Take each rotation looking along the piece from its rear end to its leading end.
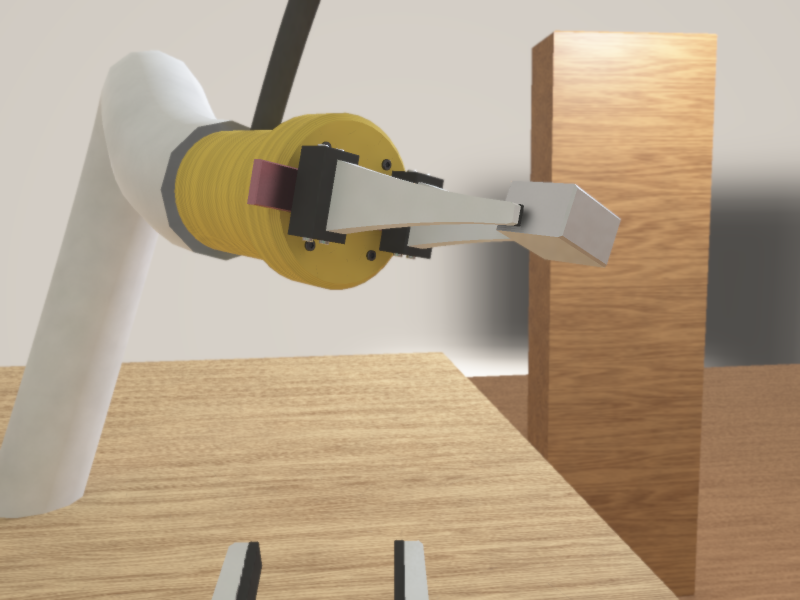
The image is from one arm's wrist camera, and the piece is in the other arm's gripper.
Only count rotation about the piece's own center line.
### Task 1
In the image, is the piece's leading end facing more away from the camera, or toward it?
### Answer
toward
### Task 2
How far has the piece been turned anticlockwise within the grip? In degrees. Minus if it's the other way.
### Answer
12
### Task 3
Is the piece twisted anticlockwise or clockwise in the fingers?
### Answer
anticlockwise
